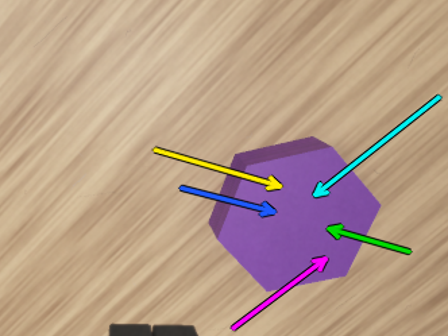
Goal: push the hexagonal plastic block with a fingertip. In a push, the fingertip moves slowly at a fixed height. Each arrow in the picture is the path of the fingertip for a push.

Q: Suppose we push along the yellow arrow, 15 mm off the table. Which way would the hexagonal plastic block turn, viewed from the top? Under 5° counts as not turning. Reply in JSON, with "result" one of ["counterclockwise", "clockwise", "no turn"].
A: {"result": "clockwise"}
